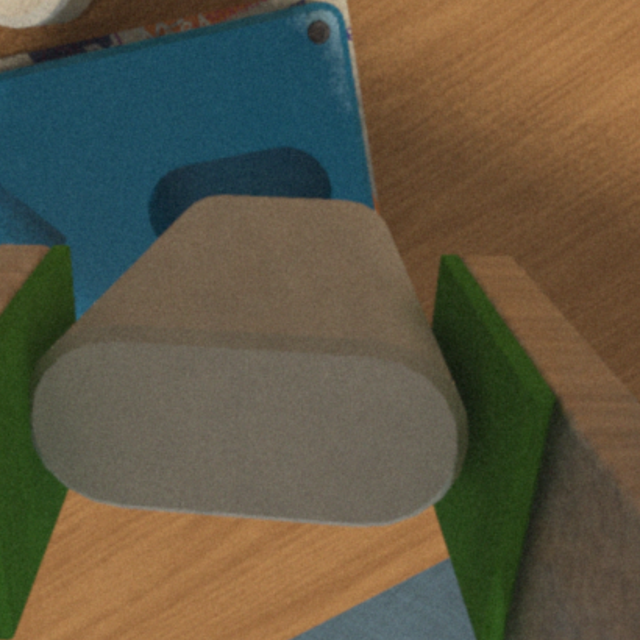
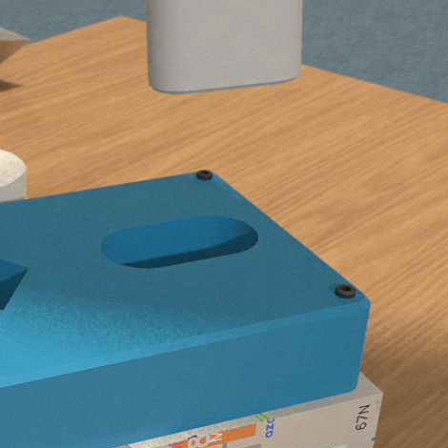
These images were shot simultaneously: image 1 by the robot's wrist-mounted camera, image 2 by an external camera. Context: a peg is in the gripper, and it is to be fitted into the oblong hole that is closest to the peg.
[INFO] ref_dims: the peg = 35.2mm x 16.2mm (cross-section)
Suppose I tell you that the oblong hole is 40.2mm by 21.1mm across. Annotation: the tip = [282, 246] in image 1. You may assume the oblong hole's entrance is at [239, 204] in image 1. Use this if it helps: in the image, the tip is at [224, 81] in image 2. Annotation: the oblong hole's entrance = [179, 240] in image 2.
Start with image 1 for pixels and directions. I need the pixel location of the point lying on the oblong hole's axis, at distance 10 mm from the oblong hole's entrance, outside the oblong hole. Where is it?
[236, 217]
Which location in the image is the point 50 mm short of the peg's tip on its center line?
[253, 370]
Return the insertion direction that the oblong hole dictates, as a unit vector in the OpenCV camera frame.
[0.03, -0.35, 0.94]
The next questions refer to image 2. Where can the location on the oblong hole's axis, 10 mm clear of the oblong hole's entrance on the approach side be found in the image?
[182, 203]
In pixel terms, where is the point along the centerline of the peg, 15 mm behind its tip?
[223, 16]
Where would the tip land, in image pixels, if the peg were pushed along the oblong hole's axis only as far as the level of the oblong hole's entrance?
[211, 231]
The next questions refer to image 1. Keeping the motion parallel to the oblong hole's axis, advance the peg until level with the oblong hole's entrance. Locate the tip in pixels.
[281, 187]
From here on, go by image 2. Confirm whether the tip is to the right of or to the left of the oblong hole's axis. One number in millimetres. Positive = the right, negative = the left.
8
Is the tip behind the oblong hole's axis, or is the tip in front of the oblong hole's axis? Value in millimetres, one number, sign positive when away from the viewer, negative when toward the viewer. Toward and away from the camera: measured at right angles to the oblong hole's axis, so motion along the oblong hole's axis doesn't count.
6
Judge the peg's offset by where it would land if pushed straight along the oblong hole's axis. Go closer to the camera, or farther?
Closer.
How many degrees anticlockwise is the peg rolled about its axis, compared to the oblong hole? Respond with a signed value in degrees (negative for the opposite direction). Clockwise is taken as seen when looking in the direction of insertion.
-13.2
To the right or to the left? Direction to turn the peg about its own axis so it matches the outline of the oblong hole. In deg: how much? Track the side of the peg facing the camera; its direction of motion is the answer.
Right, 13.2 degrees
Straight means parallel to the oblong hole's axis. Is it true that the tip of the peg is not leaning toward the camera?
No
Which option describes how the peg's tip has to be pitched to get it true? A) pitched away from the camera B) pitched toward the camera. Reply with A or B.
A
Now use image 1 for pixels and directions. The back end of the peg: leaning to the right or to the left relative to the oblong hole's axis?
Left
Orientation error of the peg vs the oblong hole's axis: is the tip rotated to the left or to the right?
Right
